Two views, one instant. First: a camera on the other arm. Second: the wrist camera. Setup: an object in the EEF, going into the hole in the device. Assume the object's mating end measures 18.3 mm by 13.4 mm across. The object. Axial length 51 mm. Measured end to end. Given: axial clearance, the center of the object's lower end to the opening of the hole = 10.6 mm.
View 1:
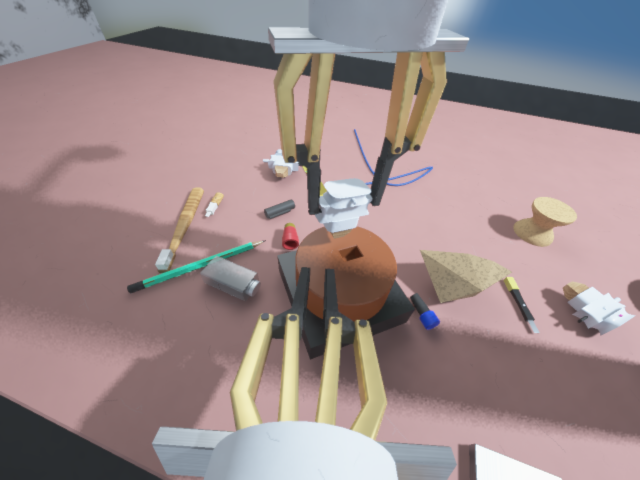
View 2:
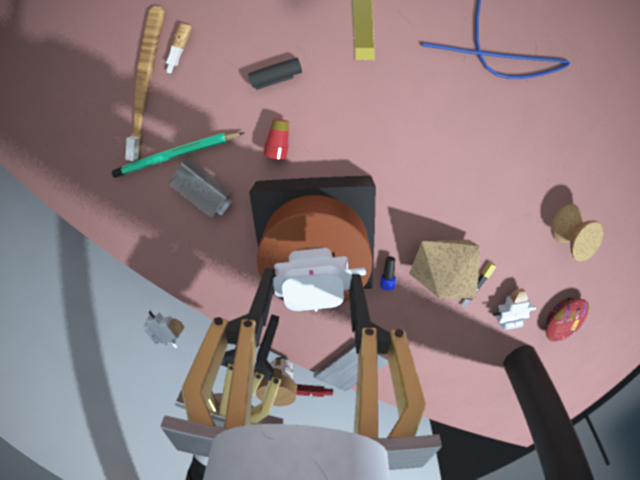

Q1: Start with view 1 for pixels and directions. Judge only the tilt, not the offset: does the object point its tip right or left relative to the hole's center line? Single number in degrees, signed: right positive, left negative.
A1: -3.0
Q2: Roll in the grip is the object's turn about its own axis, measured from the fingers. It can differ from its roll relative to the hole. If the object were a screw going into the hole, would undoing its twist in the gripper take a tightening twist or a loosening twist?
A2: It would take a tightening twist of 8.5 degrees.
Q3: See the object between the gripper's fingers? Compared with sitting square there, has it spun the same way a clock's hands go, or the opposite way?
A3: It has spun the opposite way to a clock's hands, by 8.5°.
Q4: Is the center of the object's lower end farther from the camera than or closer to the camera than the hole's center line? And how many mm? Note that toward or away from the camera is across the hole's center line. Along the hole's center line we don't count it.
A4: Farther, 9 mm
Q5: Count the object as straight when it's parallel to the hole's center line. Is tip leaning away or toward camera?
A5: toward
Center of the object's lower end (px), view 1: (337, 235)
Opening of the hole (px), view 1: (350, 253)
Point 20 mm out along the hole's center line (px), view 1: (353, 238)
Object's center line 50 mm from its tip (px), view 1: (347, 188)
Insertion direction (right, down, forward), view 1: [-0.05, 0.67, 0.74]
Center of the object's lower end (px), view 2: (310, 250)
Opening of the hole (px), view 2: (322, 260)
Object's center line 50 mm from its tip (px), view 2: (313, 292)
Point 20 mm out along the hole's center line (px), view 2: (321, 276)
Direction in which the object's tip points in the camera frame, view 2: [-0.05, -0.44, 0.89]
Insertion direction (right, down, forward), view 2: [0.04, -0.49, 0.87]
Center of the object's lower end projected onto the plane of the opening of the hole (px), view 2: (310, 243)
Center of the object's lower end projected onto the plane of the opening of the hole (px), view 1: (336, 242)
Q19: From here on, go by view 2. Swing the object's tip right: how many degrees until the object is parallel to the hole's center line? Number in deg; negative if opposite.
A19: +4.8
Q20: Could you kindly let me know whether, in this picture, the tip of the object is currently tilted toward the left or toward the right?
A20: The tip is tilted toward the left.
